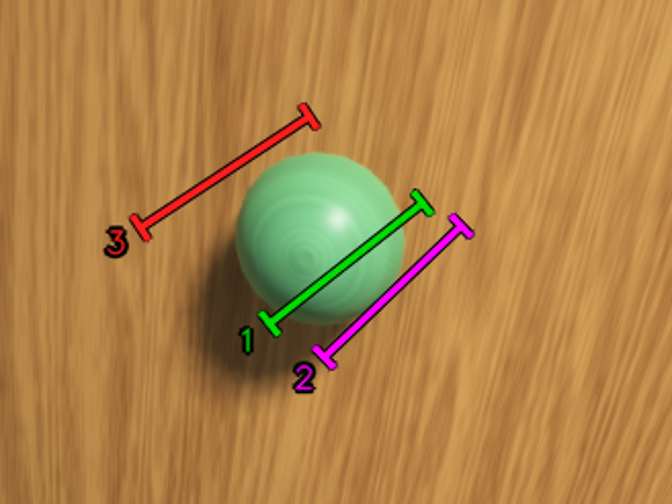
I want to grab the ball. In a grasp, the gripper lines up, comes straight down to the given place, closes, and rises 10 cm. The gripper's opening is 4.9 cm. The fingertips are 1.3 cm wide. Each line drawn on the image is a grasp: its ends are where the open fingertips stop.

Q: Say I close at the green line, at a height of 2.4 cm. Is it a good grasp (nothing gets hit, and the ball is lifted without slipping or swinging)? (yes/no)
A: yes
